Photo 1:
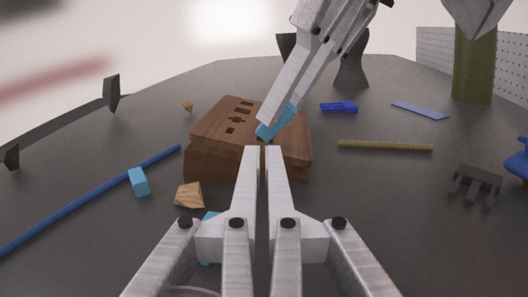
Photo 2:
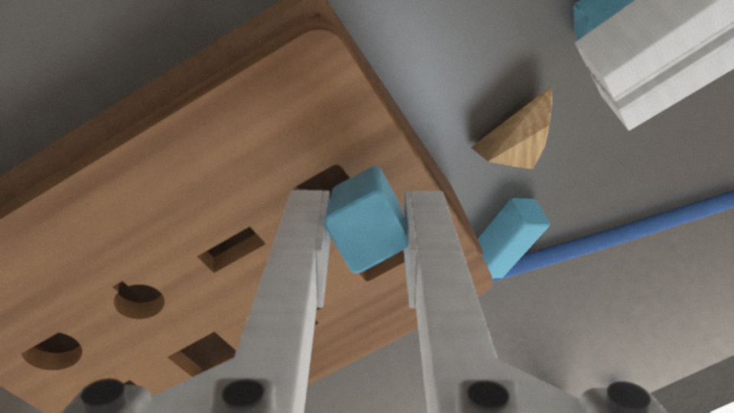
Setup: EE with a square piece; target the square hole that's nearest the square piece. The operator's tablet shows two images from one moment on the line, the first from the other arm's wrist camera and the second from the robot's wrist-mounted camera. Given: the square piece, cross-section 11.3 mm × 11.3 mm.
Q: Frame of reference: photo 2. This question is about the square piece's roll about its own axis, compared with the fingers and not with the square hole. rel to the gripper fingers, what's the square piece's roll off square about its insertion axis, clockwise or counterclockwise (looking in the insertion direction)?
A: counterclockwise
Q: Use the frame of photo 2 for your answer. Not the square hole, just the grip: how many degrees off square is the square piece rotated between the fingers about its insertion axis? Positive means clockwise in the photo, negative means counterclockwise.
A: -29°
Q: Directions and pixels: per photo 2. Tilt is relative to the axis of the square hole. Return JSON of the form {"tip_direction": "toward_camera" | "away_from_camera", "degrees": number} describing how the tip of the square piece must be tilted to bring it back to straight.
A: {"tip_direction": "toward_camera", "degrees": 28}
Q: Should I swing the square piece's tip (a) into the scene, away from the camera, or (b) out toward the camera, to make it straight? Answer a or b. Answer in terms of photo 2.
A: b
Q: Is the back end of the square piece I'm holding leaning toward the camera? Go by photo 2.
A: Yes.
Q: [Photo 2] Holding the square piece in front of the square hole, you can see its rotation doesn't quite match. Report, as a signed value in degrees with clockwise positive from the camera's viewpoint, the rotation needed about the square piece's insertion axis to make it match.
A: -2 degrees
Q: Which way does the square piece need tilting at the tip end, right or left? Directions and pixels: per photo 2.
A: Left
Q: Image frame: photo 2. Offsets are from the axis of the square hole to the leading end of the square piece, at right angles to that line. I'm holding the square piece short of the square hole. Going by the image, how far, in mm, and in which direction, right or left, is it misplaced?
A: 7.4 mm, right
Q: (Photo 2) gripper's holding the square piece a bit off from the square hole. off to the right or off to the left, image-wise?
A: to the right
